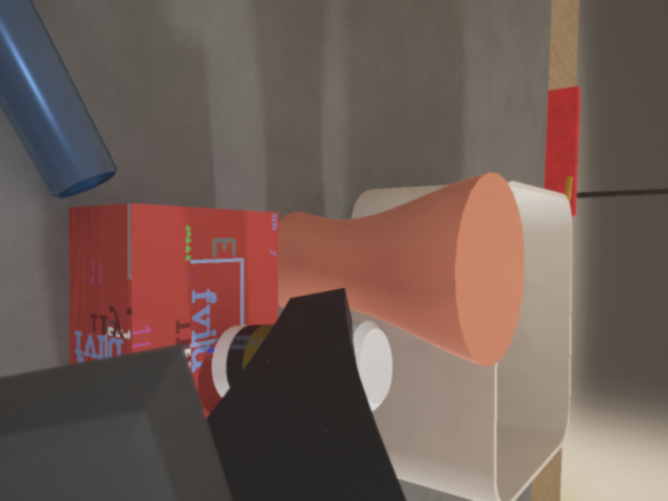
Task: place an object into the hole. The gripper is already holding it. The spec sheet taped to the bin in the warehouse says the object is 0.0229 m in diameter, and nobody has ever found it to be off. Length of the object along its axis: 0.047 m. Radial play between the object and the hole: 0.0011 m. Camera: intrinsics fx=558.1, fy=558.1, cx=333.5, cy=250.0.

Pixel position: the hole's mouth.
(232, 375)
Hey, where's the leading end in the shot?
(233, 364)
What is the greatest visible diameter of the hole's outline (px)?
84 px
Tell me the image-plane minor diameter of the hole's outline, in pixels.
58 px
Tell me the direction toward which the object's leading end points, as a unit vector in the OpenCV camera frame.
[-0.86, 0.09, 0.50]
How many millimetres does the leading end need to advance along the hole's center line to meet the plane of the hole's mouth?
4 mm
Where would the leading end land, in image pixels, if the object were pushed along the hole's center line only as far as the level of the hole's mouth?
(223, 362)
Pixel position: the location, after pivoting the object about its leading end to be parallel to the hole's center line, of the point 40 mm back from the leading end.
(343, 385)
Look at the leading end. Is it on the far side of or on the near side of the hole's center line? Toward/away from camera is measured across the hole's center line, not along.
near side
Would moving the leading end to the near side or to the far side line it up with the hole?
far side
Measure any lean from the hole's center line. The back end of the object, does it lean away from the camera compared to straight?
Yes
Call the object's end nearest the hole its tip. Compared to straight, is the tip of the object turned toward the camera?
Yes
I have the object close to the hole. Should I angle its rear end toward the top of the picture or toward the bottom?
Bottom
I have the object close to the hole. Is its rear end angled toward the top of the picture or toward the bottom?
Top
